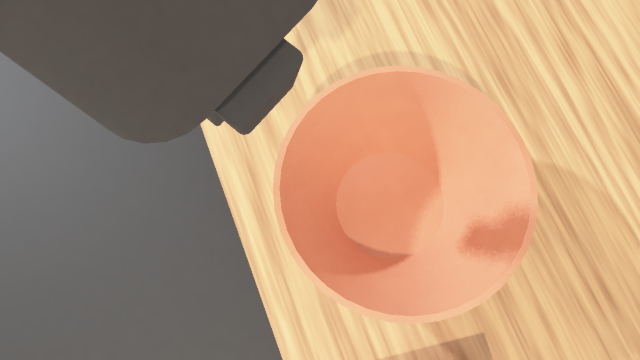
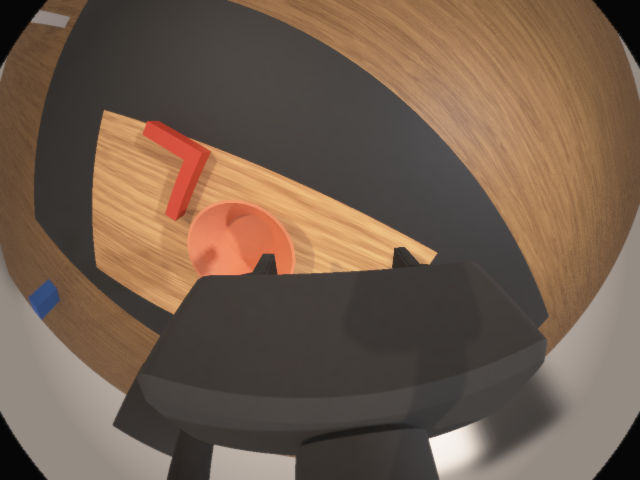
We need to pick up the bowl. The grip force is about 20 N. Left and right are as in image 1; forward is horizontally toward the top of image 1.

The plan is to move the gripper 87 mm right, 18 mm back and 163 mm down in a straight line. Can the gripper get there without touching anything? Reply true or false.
false
